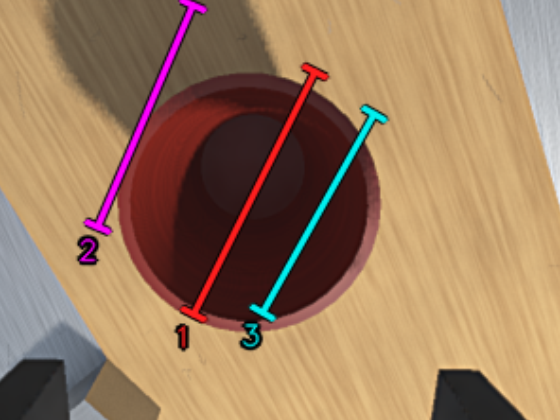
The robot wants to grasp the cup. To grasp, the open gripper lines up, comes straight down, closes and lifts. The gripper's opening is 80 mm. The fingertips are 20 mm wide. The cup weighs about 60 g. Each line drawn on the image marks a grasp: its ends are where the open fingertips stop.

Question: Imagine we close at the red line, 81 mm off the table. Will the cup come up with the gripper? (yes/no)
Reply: yes
